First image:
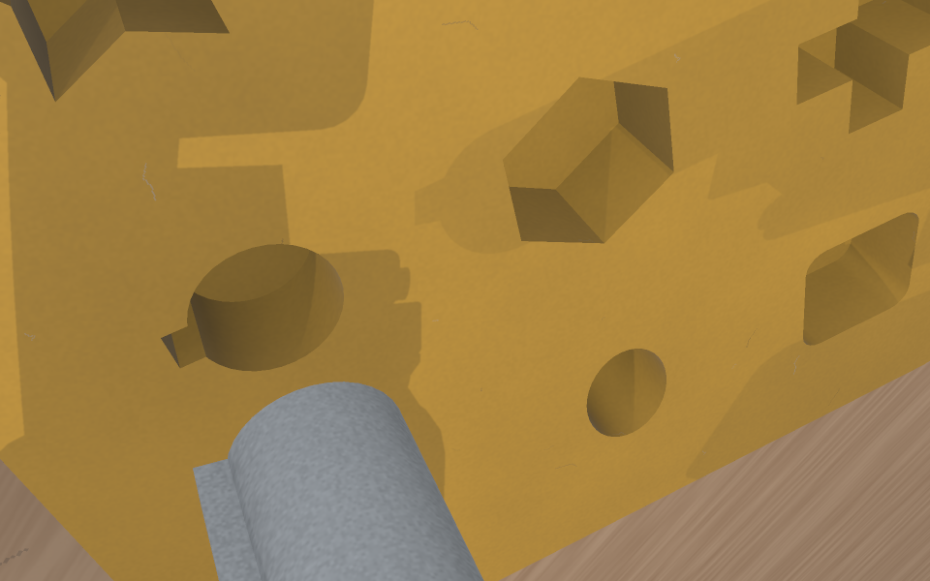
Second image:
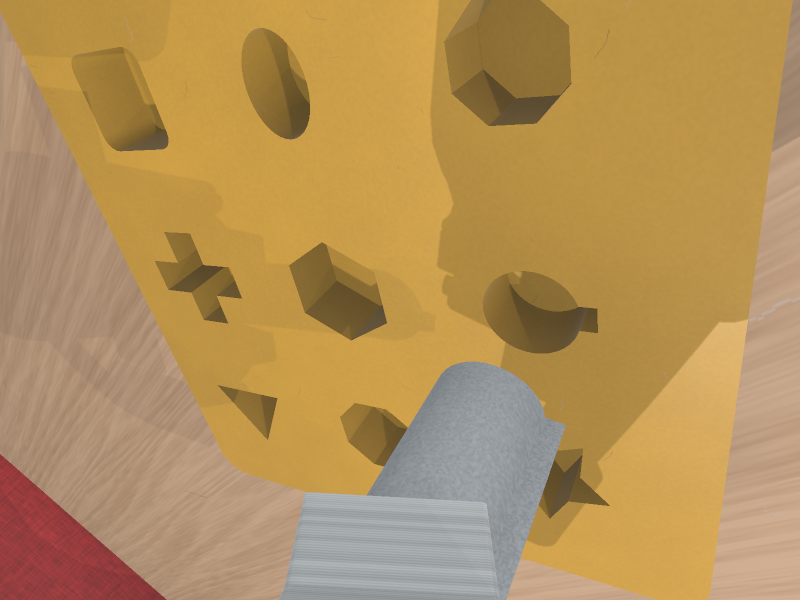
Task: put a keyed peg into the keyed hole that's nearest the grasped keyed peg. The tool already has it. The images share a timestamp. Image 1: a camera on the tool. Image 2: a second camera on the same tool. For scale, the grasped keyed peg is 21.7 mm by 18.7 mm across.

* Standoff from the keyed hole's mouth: 25.5 mm
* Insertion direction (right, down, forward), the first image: [-0.38, -0.58, 0.72]
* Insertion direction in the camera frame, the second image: [0.44, -0.55, 0.71]

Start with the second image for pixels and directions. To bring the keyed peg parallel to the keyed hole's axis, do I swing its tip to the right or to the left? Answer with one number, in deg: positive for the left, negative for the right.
0
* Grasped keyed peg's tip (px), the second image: (488, 406)
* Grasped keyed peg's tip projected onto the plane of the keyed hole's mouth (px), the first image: (262, 305)
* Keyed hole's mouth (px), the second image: (530, 314)
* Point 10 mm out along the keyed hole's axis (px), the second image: (514, 344)

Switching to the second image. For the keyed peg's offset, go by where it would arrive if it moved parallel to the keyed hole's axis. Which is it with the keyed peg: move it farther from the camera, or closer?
Move it closer to the camera, 0.7 mm.
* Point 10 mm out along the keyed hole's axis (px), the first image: (287, 361)

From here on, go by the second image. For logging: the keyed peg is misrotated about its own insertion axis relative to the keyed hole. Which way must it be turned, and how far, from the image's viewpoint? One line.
counterclockwise 15 degrees
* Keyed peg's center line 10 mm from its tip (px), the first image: (346, 525)
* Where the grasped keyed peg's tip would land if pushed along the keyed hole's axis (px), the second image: (532, 318)
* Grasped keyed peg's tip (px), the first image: (318, 451)
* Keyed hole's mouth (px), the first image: (267, 310)
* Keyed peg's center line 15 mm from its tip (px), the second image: (454, 475)

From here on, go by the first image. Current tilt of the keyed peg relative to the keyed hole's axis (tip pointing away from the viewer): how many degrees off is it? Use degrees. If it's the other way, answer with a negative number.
0
